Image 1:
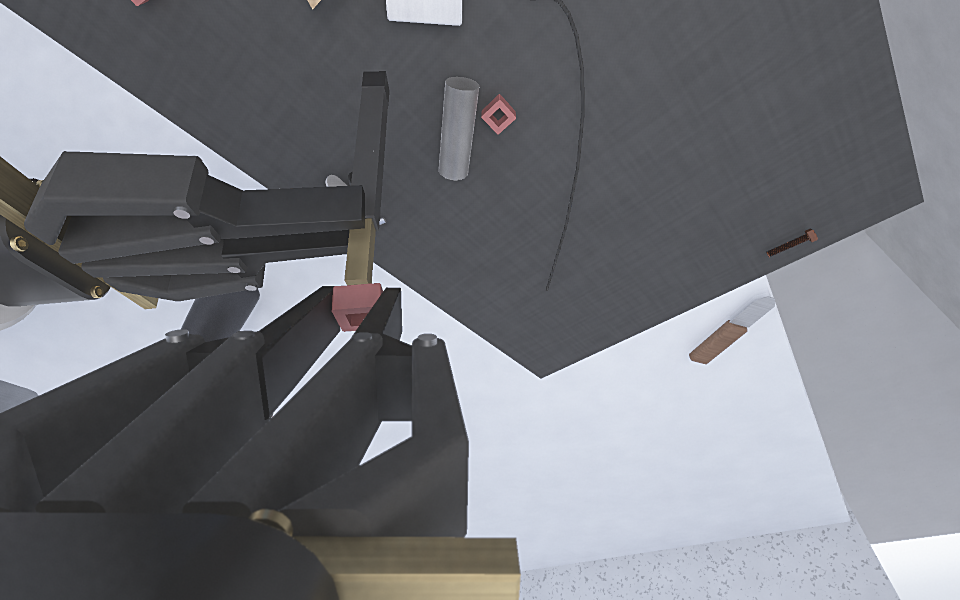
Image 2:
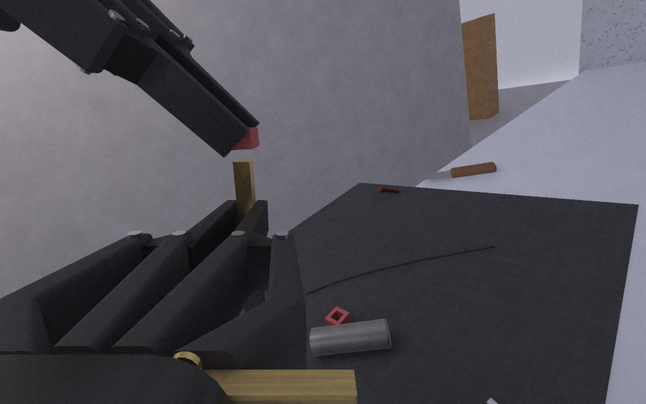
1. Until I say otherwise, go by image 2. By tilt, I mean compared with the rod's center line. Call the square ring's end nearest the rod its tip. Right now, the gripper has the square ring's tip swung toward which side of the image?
Right

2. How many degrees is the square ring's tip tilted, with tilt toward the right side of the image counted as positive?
2°

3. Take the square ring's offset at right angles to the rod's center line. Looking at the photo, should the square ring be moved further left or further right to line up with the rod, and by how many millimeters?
Further right, 0.9 mm

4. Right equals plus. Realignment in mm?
0.9 mm

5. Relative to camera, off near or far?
Far

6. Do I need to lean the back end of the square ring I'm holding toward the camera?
Yes.

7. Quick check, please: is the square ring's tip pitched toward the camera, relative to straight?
Yes

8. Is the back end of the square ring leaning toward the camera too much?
No
